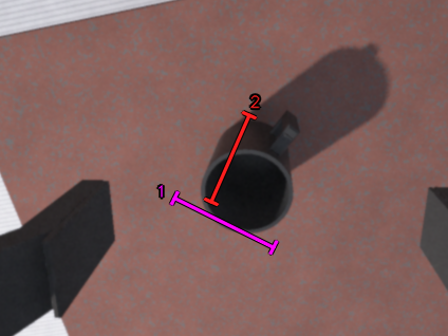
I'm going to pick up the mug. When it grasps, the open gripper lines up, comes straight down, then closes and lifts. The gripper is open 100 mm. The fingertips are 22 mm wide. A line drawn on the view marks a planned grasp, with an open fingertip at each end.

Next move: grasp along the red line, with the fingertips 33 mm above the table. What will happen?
It's held firmly, and lifts cleanly.
